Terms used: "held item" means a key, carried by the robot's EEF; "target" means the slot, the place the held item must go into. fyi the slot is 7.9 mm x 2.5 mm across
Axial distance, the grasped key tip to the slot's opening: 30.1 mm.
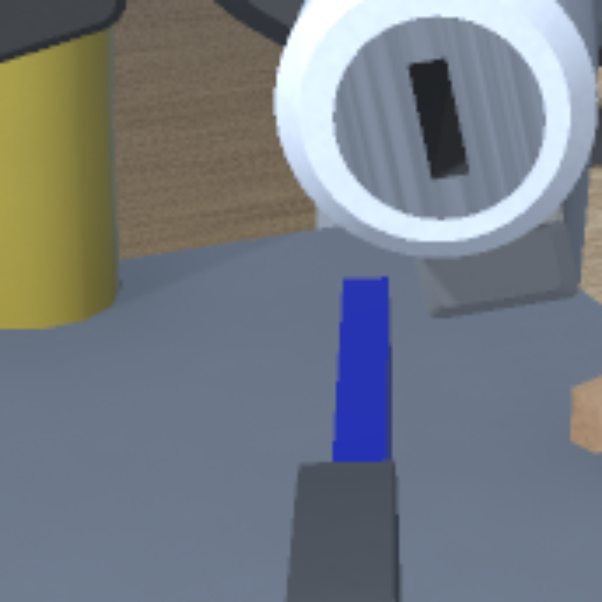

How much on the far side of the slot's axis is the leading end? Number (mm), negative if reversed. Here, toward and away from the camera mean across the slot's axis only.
2.1
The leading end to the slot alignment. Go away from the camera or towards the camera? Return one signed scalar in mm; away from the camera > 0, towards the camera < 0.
-2.1
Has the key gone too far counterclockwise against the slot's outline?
No
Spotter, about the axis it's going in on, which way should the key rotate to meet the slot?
Counterclockwise
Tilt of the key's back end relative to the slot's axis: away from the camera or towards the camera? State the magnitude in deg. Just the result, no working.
1° towards
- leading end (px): [368, 325]
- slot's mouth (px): [438, 119]
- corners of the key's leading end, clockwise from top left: [346, 305], [389, 304], [391, 345], [347, 347]
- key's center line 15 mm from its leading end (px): [365, 454]
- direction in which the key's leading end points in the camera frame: [0.00, -0.28, 0.96]
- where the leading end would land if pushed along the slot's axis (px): [408, 144]
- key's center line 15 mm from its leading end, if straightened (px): [340, 455]
